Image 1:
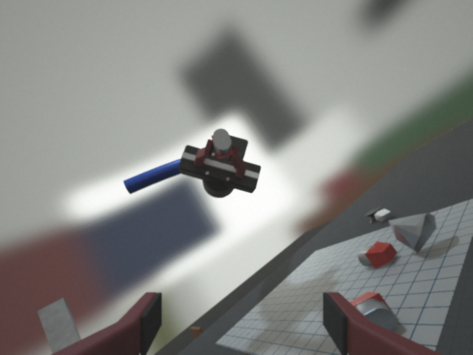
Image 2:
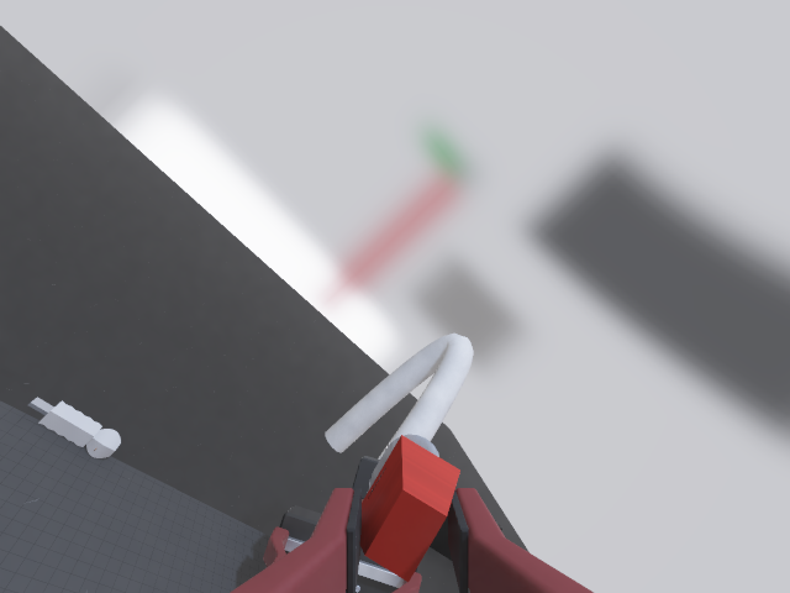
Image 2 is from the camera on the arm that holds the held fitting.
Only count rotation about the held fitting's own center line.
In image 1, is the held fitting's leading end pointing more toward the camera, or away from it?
Toward

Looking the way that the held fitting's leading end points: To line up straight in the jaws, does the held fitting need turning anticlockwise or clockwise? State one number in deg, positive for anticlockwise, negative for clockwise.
30.5

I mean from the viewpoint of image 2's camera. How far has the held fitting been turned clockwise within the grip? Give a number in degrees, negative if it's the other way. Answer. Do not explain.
30.5
